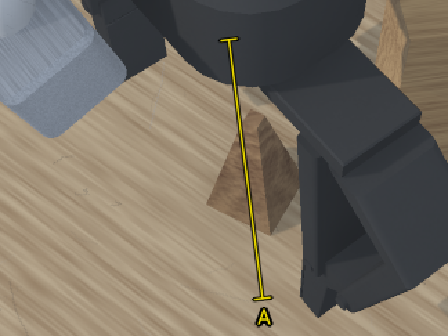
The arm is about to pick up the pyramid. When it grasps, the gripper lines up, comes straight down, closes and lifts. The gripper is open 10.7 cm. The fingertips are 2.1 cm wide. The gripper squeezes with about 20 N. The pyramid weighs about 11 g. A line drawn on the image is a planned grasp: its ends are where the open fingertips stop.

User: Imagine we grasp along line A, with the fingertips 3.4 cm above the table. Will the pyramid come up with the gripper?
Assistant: Yes
